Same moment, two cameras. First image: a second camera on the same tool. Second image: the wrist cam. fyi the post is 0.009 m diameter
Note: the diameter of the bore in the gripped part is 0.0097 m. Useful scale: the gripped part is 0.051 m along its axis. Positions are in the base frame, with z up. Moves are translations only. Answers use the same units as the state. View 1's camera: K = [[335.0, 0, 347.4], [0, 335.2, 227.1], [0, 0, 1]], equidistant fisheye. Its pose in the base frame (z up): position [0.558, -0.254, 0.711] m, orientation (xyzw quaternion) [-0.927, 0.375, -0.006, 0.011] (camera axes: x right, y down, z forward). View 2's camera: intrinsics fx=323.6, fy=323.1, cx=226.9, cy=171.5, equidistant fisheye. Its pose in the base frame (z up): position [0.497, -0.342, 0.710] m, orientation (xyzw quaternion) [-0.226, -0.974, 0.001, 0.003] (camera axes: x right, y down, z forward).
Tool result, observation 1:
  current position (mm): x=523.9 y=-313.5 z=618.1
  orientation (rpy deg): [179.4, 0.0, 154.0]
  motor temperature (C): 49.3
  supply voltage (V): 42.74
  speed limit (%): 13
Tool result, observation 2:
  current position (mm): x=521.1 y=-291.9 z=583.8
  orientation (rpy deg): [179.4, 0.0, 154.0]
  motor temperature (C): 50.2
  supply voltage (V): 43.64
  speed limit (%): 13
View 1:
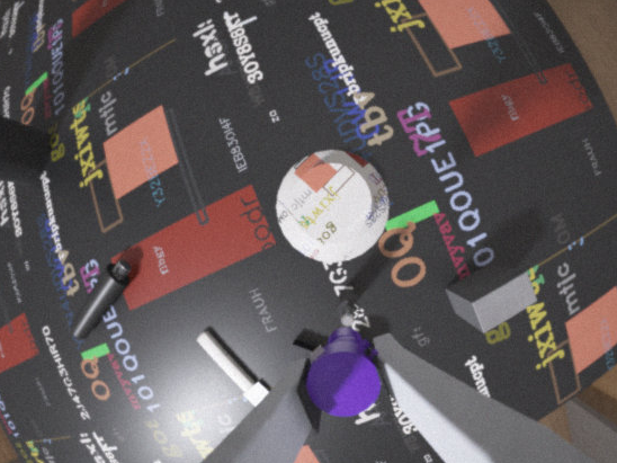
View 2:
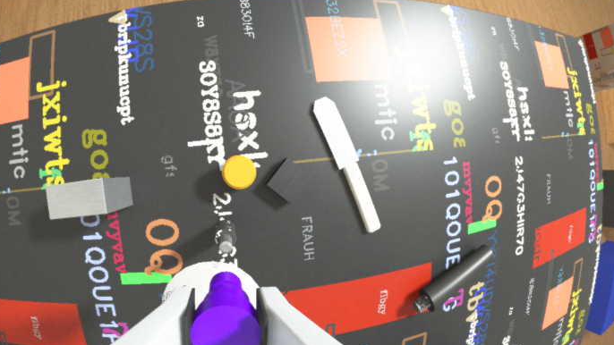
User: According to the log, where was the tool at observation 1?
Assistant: x=523.9 y=-313.5 z=618.1

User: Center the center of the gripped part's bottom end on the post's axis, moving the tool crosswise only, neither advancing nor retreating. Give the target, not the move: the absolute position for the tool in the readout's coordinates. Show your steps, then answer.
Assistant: Now at x=521.1 y=-291.9 z=583.8
Move by x=-2.4 y=-4.4 z=0.0
x: 521.1 - 2.4 = 518.7
y: -291.9 - 4.4 = -296.3
z: 583.8 + 0.0 = 583.8
So: x=518.7 y=-296.3 z=583.8
